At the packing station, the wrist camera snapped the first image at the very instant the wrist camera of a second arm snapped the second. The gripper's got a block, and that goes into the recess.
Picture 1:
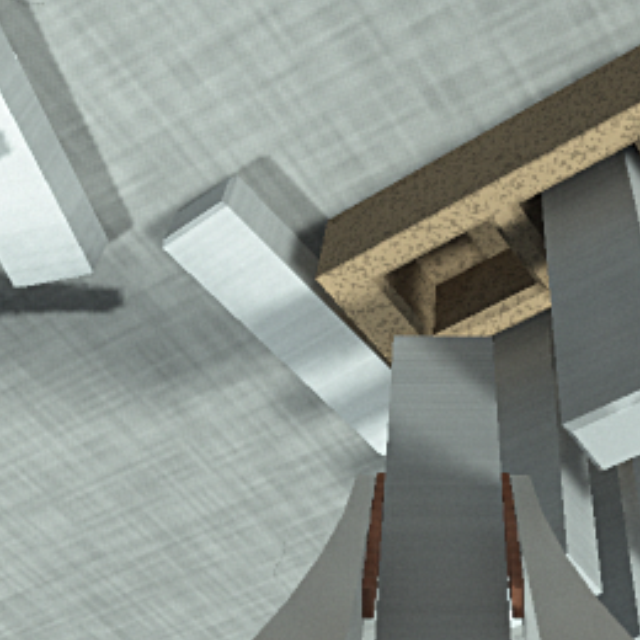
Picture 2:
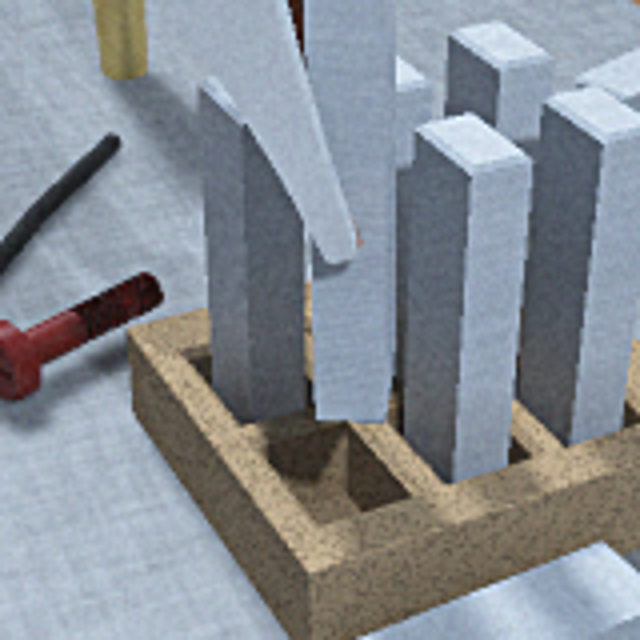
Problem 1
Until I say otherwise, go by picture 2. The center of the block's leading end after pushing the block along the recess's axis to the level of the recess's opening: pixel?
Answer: (355, 476)

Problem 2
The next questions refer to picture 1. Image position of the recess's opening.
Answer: (459, 284)

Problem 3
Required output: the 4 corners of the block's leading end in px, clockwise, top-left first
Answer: (399, 337), (486, 337), (485, 375), (400, 375)

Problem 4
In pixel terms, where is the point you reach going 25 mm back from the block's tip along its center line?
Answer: (443, 461)

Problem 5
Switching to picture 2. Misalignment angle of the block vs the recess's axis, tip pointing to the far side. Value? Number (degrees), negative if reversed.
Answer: -2

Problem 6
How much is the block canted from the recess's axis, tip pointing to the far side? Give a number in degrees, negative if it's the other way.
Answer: -2

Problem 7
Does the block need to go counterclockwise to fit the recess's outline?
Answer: Yes

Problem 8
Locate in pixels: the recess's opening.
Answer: (333, 464)

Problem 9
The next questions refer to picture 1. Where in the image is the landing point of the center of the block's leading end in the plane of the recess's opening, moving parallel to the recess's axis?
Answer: (445, 300)

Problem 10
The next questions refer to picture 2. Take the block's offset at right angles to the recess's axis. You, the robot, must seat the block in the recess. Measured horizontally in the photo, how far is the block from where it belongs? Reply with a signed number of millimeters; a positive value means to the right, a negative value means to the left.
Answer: +3 mm

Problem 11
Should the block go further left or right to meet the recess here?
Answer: left

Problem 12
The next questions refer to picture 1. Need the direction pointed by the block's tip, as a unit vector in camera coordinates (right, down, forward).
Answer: [0.00, -0.52, 0.85]

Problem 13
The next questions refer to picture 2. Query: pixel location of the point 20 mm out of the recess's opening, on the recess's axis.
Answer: (334, 362)

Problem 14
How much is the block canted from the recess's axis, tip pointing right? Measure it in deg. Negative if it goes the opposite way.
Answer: 1

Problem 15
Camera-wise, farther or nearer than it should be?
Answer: Nearer

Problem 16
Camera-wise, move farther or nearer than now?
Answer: Farther

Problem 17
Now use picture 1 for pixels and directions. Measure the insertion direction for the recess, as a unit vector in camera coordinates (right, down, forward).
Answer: [0.03, -0.54, 0.84]

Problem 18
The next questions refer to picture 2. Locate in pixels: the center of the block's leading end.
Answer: (356, 395)

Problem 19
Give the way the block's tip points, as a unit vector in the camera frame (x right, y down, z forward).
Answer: [0.00, 0.82, 0.57]

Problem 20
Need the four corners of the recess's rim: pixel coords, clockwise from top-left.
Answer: (256, 440), (347, 413), (414, 489), (319, 520)

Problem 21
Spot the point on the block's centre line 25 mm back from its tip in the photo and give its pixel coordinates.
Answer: (354, 253)

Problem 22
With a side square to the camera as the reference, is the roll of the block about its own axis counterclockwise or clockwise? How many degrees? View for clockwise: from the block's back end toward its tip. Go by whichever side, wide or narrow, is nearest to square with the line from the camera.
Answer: 6° clockwise

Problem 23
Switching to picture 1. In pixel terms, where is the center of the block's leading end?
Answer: (443, 356)
